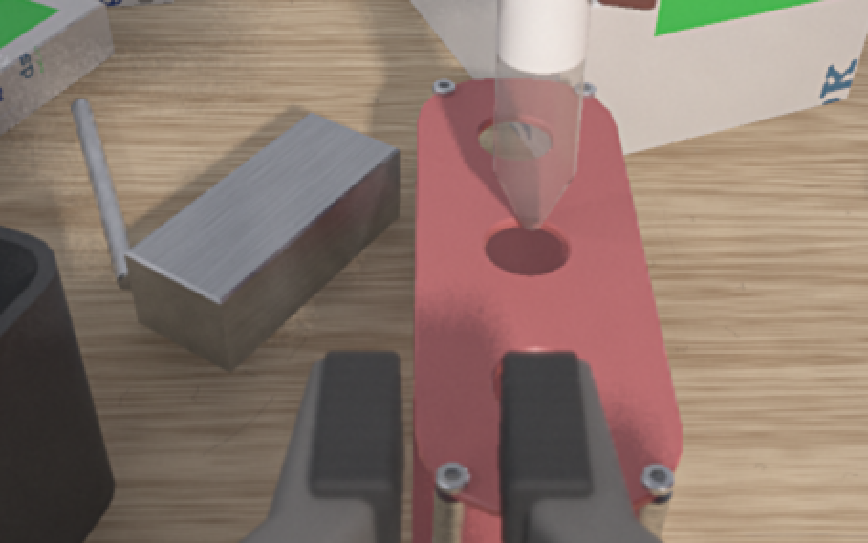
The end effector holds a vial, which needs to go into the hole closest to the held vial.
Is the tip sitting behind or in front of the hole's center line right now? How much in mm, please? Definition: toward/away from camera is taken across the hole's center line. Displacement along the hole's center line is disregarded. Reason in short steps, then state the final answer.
Tip at [531, 223], hole at [526, 245]
Gap along the axis ≈ 0.4 mm
Pushed straight in, it lands at [531, 225]
Its miss has a component of 20.3 px away from the viewer
Scale that way ≈ 3.67 px/mm
Offset = 20.3 / 3.67 = 5.5 mm
Answer: behind, 5.5 mm
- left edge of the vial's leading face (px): [521, 222]
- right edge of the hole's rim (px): [568, 249]
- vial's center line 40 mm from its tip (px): [542, 28]
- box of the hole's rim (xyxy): [485, 218, 568, 273]
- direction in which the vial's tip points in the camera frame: [0.00, 0.74, 0.67]
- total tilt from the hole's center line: 2°
